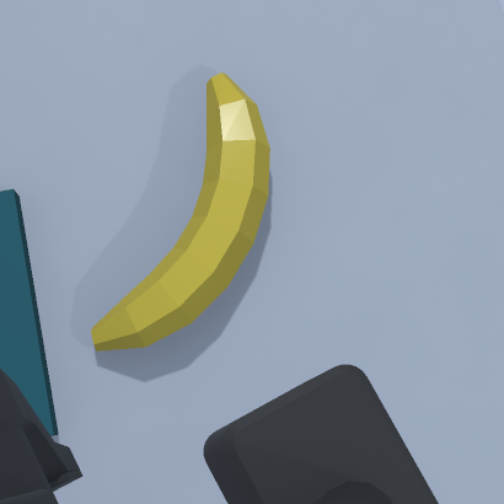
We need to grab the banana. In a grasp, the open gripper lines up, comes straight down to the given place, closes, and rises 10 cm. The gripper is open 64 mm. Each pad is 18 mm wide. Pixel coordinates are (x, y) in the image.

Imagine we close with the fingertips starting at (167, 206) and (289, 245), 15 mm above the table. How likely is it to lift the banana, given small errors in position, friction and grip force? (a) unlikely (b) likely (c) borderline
c
